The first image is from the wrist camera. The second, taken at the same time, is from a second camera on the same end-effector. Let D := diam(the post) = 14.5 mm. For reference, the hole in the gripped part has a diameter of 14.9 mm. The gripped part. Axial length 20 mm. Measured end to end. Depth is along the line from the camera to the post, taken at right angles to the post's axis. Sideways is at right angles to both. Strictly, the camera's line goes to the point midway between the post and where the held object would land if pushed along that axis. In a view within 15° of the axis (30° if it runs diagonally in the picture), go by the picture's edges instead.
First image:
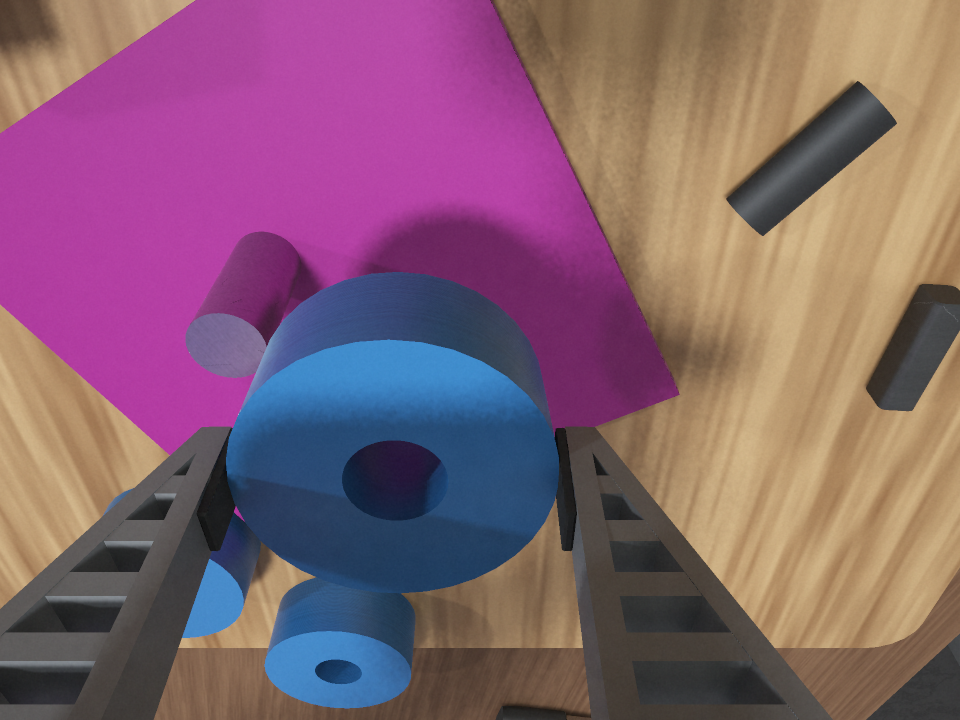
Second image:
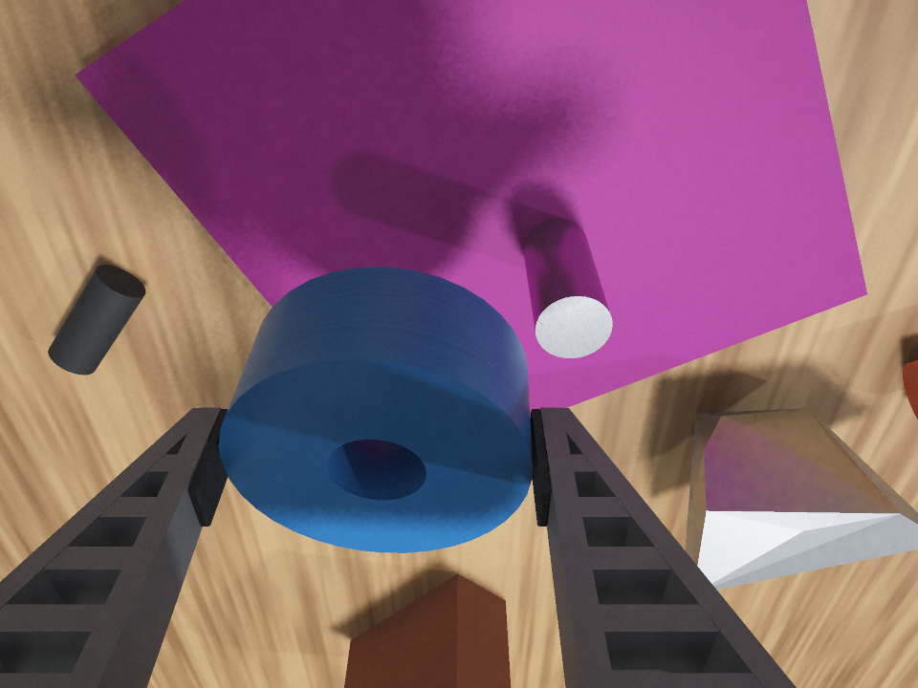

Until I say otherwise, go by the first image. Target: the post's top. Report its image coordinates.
(226, 346)
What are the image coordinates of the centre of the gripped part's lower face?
(403, 399)
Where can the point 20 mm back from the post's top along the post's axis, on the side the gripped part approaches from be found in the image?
(190, 421)
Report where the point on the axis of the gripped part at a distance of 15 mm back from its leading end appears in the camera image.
(397, 458)
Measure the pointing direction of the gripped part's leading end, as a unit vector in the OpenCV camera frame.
[-0.04, -0.53, 0.85]
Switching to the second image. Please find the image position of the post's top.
(573, 328)
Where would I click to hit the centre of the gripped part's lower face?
(391, 375)
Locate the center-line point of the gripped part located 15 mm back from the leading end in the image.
(380, 444)
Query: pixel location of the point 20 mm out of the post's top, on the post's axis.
(590, 399)
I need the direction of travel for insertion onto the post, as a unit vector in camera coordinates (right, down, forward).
[0.00, -0.60, 0.80]
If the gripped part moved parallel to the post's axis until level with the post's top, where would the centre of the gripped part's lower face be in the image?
(397, 326)
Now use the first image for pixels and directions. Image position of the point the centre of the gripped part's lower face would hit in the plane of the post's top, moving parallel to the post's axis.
(409, 348)
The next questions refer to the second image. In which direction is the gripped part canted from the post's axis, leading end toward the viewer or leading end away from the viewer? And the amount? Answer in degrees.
5.2° toward
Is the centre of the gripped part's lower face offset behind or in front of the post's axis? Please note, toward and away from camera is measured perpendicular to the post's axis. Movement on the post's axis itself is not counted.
in front
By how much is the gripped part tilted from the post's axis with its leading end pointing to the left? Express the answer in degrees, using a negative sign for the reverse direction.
-2.6
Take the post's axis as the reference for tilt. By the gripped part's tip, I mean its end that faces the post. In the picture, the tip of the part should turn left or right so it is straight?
left
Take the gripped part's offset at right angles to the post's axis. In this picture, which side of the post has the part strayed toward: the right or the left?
It has strayed toward the left.
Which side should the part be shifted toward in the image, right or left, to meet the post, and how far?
Right, 33.0 mm
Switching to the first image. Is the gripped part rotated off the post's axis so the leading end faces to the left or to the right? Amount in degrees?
0.2° left
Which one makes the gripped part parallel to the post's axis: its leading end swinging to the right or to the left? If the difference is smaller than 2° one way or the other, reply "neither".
neither
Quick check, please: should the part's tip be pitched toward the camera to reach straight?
Yes
